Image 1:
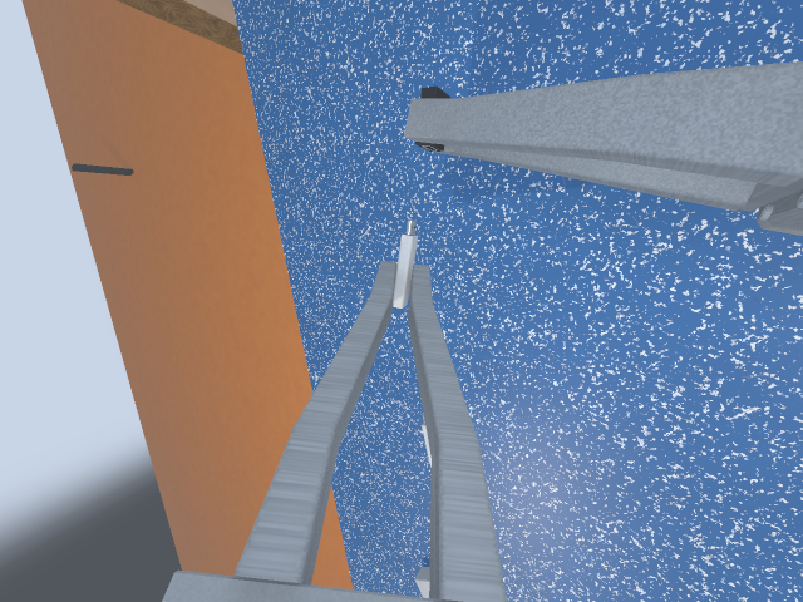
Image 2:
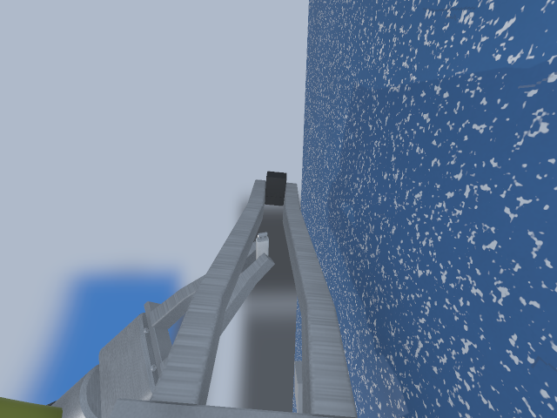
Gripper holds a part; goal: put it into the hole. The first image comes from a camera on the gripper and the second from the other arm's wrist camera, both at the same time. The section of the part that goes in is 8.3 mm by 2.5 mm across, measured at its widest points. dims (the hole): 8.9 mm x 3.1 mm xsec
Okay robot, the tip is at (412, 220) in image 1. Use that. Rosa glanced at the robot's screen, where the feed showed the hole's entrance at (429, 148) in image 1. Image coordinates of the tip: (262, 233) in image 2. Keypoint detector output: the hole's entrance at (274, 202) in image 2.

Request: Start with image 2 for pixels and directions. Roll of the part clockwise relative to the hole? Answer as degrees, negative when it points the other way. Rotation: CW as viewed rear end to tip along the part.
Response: 18.7
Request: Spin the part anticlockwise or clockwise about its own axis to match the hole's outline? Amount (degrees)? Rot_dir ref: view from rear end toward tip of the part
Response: Anticlockwise, 18.7°
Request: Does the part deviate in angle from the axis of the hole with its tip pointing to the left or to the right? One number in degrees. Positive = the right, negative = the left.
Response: -1.3
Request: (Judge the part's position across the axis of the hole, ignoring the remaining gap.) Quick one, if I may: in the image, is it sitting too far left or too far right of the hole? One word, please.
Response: left
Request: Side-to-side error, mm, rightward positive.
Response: -7 mm
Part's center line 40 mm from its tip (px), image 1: (400, 299)
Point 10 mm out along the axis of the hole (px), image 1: (426, 170)
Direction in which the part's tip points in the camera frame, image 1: [0.13, -0.96, -0.26]
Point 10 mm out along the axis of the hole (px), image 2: (273, 212)
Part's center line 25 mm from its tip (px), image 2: (262, 251)
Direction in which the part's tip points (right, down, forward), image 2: [0.06, -0.76, -0.65]
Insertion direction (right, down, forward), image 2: [0.08, -0.78, -0.62]
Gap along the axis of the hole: 34 mm
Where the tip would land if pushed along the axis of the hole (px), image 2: (264, 201)
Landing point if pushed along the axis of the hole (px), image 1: (421, 144)
